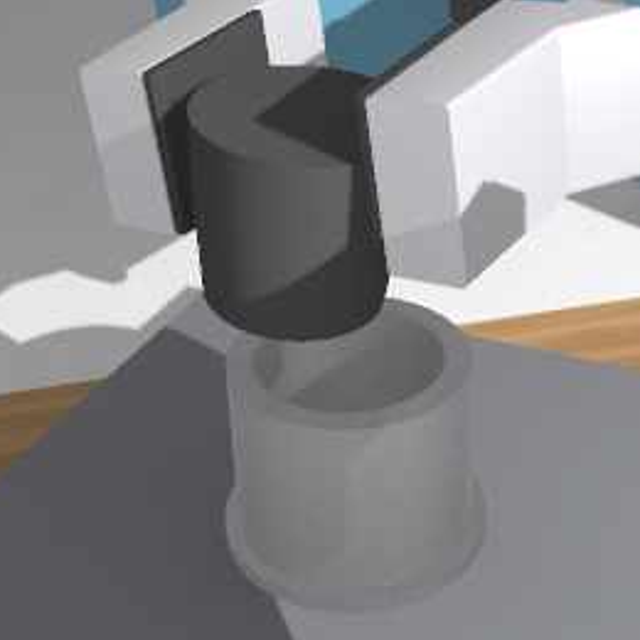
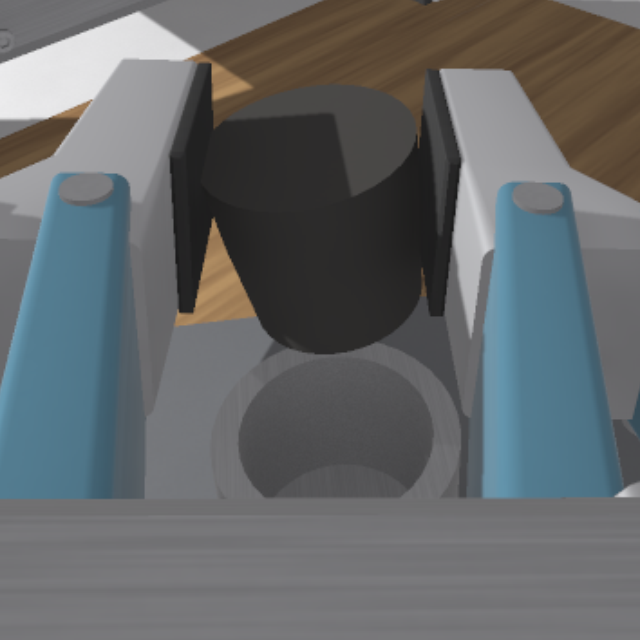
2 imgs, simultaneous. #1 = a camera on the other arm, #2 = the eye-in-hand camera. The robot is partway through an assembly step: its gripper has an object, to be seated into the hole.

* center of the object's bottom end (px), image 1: (294, 287)
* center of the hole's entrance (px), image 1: (348, 356)
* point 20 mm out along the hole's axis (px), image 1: (342, 221)
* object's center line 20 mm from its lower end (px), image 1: (303, 141)
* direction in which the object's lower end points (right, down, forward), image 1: [-0.07, 0.88, 0.47]
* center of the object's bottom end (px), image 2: (338, 290)
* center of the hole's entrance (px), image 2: (336, 430)
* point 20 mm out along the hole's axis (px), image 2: (330, 319)
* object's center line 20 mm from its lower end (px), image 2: (311, 167)
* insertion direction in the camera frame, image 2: [0.01, 0.86, 0.51]
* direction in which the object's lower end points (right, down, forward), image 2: [0.14, 0.85, 0.51]
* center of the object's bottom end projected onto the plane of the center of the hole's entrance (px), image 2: (342, 371)
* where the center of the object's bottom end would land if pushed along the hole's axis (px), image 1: (300, 392)

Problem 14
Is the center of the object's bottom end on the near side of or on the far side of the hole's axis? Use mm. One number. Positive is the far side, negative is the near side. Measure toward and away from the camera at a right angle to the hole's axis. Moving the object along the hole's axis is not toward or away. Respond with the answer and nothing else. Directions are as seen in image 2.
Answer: 10.1

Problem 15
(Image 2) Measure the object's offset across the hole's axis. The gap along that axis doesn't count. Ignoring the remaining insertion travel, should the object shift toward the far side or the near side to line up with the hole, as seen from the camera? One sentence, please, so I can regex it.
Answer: It should shift toward the near side.

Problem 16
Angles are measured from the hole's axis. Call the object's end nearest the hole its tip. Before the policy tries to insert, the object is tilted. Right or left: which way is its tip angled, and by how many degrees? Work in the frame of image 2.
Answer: Right, 7.4 degrees

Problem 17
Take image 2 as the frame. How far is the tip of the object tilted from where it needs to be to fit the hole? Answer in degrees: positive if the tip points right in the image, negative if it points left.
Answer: +7.4°

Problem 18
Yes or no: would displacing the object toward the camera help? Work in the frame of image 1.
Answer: No
